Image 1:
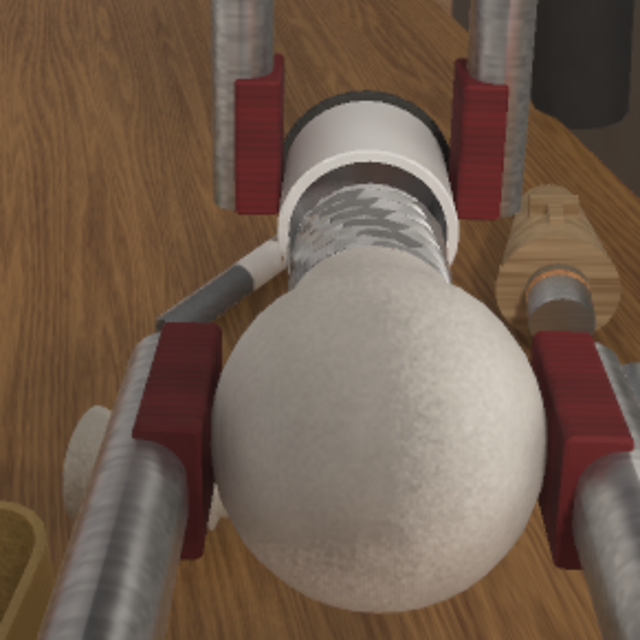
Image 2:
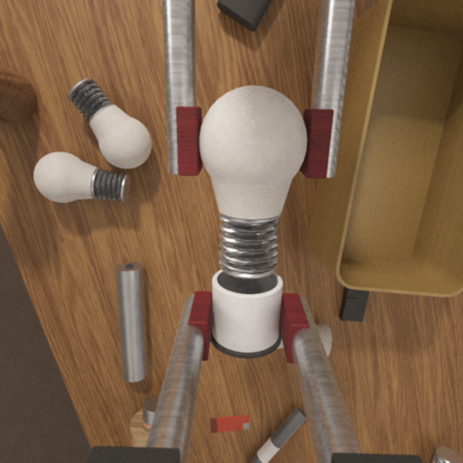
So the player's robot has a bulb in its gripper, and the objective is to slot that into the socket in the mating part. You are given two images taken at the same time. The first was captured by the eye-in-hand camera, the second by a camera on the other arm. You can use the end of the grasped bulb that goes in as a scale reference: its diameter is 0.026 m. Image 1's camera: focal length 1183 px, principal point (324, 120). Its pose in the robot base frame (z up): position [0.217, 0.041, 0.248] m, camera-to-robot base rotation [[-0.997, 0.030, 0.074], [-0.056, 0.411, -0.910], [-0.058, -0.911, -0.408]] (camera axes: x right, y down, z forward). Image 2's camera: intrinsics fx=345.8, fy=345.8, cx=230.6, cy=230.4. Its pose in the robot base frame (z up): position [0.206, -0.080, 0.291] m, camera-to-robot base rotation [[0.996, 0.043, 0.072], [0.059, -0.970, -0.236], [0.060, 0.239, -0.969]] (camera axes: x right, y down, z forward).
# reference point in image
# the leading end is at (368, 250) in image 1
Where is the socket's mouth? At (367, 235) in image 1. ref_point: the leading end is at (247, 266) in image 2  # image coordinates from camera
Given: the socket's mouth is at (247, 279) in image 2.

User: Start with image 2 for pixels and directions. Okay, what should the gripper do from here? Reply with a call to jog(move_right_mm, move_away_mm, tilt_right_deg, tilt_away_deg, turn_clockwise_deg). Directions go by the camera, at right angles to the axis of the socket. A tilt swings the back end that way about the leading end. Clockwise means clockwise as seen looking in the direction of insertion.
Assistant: jog(0.0, 0.0, 0, 0, 0)
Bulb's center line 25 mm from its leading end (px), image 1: (372, 323)
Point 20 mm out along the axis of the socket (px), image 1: (370, 288)
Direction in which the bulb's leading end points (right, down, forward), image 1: [0.01, -0.33, 0.95]
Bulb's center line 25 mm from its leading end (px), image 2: (249, 212)
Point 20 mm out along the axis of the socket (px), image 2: (248, 237)
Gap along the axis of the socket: 6.1 mm
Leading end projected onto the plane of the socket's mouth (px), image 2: (247, 279)
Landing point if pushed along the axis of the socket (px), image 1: (367, 235)
